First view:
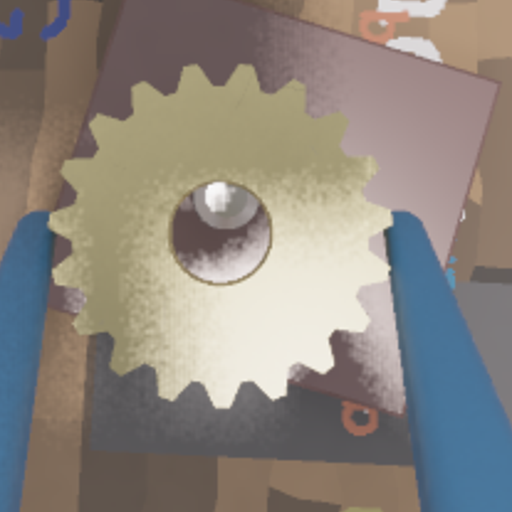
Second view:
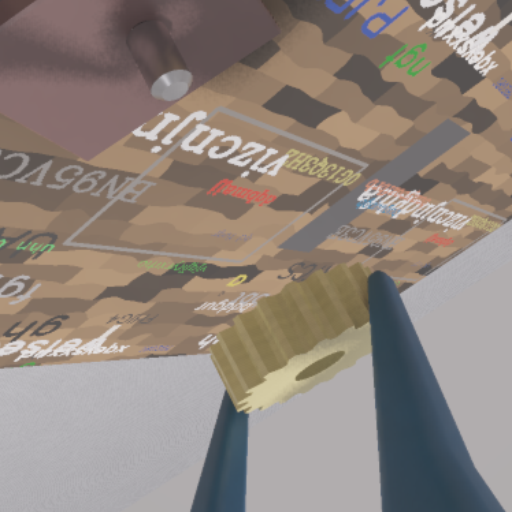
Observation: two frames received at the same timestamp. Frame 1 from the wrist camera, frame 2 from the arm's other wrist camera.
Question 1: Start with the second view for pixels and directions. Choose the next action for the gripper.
Move the held object 6.0 mm further from the camera. Then guide it straight on.
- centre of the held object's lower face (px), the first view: (220, 232)
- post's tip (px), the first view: (227, 196)
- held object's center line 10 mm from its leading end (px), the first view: (220, 233)
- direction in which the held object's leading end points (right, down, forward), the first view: [0.00, 0.10, 0.99]
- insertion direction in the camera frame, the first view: [-0.03, 0.10, 0.99]
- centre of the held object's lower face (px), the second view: (290, 313)
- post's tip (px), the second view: (175, 91)
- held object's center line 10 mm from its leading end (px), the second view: (313, 355)
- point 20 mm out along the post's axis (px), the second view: (209, 157)
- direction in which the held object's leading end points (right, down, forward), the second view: [-0.47, -0.82, 0.33]
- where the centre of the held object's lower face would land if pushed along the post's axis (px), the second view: (168, 78)
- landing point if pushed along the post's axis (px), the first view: (208, 228)
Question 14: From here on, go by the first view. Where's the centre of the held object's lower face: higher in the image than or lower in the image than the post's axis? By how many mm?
lower, 5.2 mm
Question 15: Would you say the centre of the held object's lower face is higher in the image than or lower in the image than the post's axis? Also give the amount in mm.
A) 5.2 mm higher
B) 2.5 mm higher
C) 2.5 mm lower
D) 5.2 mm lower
D
